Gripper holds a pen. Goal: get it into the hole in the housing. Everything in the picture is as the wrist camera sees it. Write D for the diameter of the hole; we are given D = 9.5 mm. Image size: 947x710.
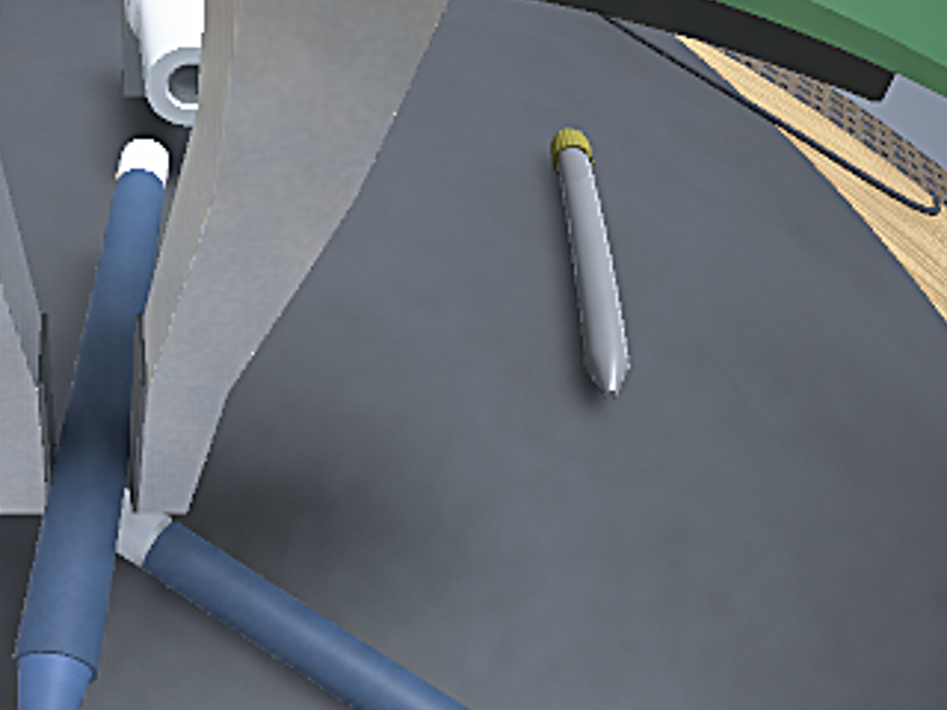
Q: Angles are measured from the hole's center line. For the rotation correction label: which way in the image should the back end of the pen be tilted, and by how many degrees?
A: Right, 7°
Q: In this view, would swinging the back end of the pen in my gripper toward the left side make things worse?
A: Yes
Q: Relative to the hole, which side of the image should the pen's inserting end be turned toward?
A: Left
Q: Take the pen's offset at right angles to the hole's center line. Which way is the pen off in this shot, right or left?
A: It's off to the left.
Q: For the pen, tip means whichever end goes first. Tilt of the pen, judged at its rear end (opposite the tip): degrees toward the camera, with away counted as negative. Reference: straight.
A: 4°
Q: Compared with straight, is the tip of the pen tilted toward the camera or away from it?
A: The tip is tilted 4° away from the camera.
